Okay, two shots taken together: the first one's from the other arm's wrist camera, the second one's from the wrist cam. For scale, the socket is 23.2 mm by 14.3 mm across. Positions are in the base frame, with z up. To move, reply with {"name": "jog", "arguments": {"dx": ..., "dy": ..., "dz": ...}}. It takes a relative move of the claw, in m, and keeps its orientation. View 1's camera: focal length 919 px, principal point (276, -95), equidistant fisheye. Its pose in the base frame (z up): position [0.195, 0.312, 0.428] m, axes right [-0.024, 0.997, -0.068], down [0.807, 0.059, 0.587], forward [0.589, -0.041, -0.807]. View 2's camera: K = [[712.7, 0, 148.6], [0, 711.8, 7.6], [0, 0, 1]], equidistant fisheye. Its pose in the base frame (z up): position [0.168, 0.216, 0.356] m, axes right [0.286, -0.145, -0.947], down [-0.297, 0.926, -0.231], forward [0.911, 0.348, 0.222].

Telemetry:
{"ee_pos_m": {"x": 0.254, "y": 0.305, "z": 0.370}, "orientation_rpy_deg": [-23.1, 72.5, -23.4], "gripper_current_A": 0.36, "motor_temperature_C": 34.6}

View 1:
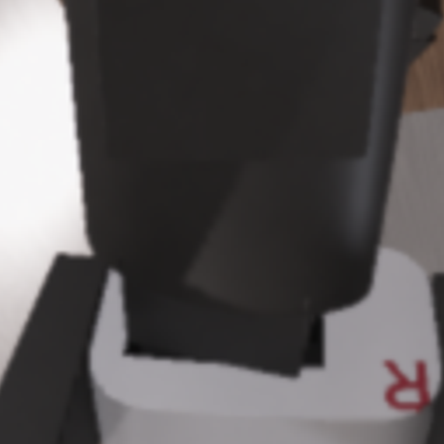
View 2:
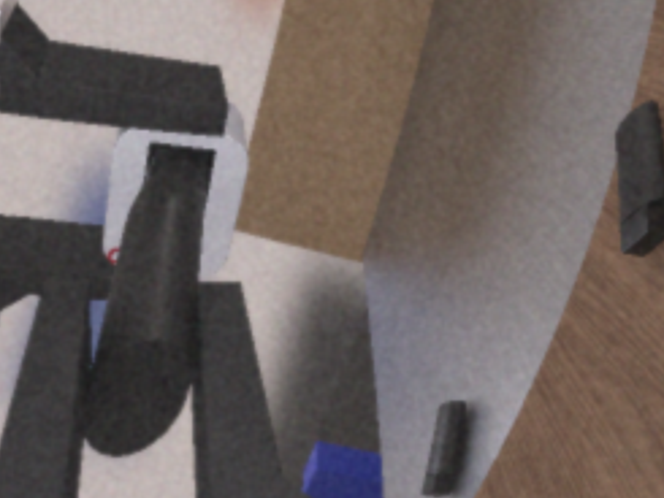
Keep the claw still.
{"name": "jog", "arguments": {"dx": 0.000, "dy": 0.000, "dz": 0.000}}
